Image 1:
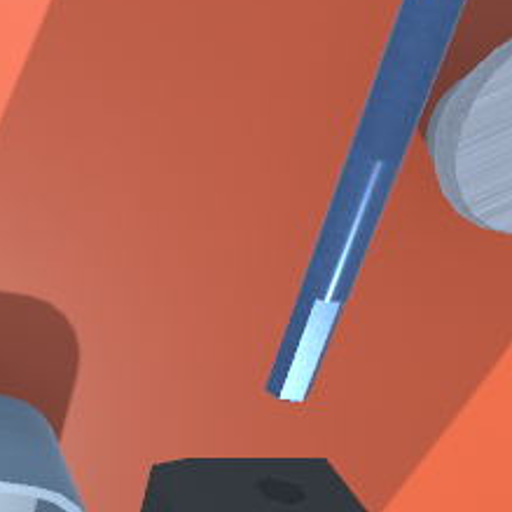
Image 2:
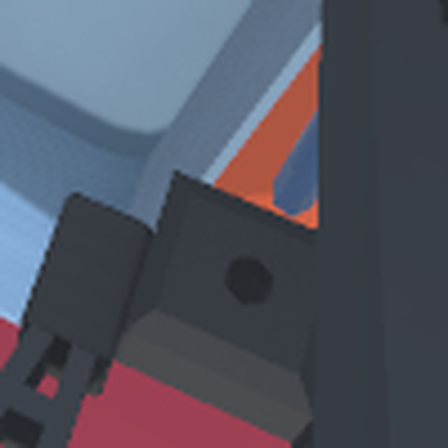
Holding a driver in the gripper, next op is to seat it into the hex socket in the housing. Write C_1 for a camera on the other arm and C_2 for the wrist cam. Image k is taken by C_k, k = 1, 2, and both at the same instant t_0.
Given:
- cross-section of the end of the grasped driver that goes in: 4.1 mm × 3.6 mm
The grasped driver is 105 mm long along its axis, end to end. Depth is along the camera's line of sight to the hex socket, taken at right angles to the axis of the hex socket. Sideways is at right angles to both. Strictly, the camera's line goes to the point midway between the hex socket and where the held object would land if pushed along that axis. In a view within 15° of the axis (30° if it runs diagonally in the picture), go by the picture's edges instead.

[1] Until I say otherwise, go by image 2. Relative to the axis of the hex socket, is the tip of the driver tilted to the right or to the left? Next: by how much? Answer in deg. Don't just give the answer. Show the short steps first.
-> Tip at (290, 196)
10 mm back along its center line: (312, 163)
If it were straight, that would be at (307, 163)
The difference has a component of 4.2 px to the right
At about 11.94 px/mm, that's 4.2 / 11.94 = 0.4 mm
Its tail end leans asin(0.4 / 10) = 2° that way, so its tip points to the left
Answer: Left, 2°
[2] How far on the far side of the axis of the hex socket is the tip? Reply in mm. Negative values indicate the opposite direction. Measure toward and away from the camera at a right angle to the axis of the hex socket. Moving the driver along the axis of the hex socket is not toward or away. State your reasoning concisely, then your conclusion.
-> Image 2: tip at (290, 196), hex socket at (249, 279)
Image 1: tip at (286, 393), hex socket at (281, 489)
Let g be the gap along the axis, d the offset away from image 2's camera, and s the offset to the right in image 2
s ≈ -0.1 mm
In image 2 it looks 8.5 mm out along the axis: 0.28 g + 0.96 d = 8.5
In image 1 it looks 8.9 mm out along the axis: 0.86 g + 0.49 d + 0.18 s = 8.9
Solving: g = 6.4 mm, d = 7.0 mm
Answer: +7.0
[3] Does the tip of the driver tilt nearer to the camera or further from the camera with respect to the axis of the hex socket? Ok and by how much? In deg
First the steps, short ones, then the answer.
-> If it were straight, the driver would be seen about 19° from end-on
It's seen about 21° from end-on
Its tail end leans 21 - 19 = 2° further from the camera, so its tip points nearer to the camera
Answer: Nearer, 2°
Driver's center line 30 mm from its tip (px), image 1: (420, 34)
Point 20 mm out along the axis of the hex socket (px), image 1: (357, 284)
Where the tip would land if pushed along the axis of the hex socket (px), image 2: (280, 215)
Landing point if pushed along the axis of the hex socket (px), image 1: (267, 449)
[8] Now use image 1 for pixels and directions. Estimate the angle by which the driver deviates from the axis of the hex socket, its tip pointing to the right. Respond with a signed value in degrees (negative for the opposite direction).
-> -1
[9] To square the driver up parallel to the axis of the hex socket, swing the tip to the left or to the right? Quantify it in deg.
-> Right, 1°
